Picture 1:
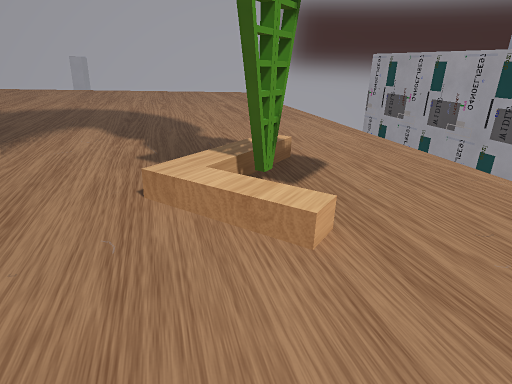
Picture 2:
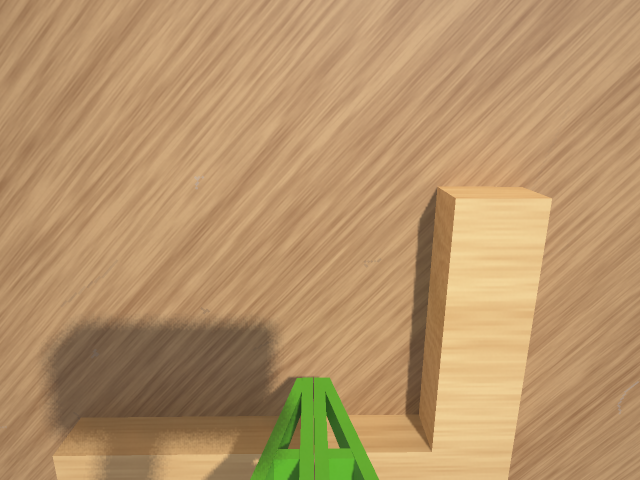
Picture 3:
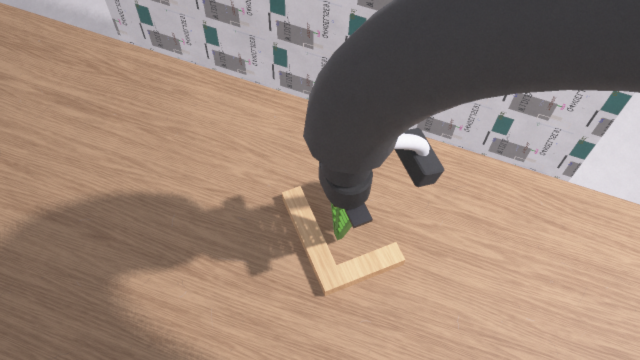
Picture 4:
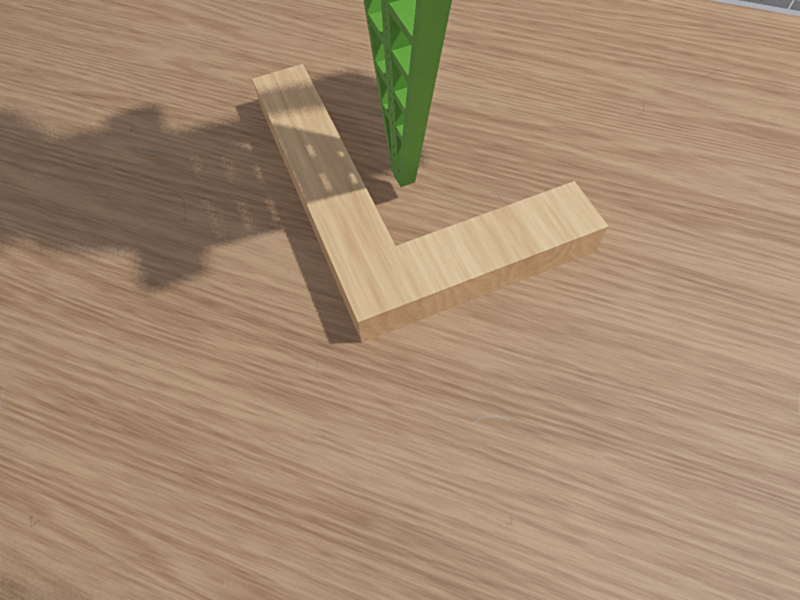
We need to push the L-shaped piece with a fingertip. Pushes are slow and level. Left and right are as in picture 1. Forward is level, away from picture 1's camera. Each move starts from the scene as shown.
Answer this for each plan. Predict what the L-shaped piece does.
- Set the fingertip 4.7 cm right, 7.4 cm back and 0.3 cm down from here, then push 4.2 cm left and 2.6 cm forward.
It slides, and turns clockwise by about 5° (seen from above).
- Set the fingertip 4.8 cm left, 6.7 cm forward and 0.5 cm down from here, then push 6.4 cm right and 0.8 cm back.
It slides, and turns clockwise by about 15° (seen from above).
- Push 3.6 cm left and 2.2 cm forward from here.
It slides, and turns counterclockwise by about 10° (seen from above).
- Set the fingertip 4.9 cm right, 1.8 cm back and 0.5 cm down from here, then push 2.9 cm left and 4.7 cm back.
It slides, and turns clockwise by about 15° (seen from above).
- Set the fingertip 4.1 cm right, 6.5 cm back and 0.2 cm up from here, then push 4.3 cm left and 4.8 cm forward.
It slides along with almost no turn.
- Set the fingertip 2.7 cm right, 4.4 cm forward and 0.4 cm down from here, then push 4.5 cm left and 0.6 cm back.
It slides, and turns counterclockwise by about 15° (seen from above).
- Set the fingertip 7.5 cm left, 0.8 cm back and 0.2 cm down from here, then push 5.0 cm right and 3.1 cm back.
It slides, and turns counterclockwise by about 25° (seen from above).
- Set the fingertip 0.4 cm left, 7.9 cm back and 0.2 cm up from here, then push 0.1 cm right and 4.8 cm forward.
It slides, and turns counterclockwise by about 10° (seen from above).
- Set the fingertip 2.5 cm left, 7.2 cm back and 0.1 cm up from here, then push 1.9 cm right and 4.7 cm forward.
It slides, and turns counterclockwise by about 10° (seen from above).
